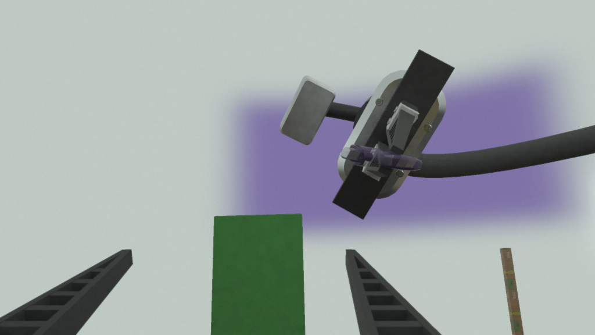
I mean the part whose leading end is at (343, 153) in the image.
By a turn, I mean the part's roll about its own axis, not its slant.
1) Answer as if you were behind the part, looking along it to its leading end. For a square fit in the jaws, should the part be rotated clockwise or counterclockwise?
counterclockwise
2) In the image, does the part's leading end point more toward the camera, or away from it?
toward
